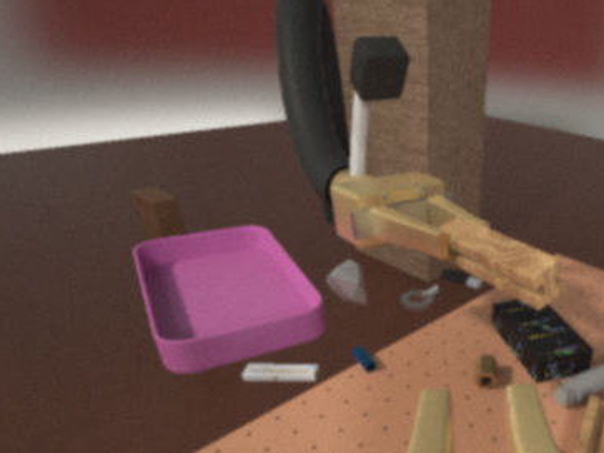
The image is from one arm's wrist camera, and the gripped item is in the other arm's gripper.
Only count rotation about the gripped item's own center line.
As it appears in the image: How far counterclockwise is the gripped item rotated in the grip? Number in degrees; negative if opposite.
19
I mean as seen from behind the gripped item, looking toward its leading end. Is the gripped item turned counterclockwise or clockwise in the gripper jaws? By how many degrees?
Clockwise, 19°
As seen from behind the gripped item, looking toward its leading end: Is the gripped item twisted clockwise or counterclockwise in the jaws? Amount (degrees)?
Clockwise, 19°
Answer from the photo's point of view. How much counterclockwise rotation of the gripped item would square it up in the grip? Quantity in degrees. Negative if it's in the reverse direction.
-19
